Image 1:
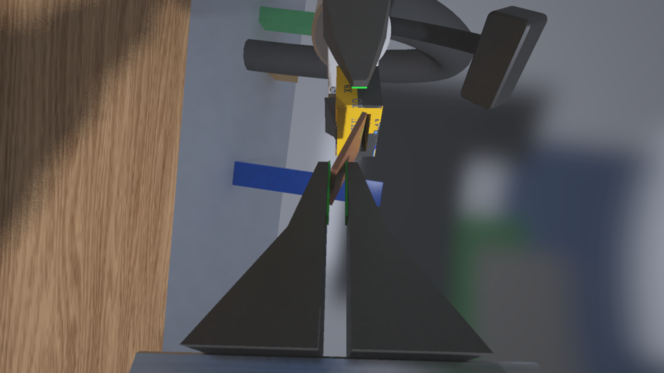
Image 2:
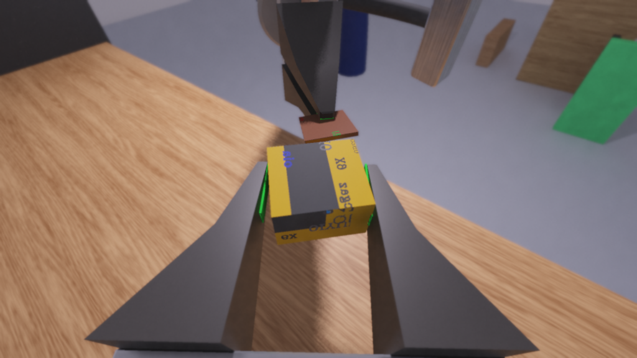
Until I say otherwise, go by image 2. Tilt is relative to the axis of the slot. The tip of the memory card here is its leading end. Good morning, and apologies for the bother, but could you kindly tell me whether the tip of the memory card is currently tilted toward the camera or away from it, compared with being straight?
Toward
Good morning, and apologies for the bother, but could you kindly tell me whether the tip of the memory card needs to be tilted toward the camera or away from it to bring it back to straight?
Away
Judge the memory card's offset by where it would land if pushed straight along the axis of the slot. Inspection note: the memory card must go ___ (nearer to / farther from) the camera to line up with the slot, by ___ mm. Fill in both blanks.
Nearer to, 5.4 mm
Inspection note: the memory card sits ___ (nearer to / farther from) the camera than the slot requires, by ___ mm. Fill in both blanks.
Farther from, 5.4 mm
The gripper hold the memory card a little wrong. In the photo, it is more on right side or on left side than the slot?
Right side
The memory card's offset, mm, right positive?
9.7 mm
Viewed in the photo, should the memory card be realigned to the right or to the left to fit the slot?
Left
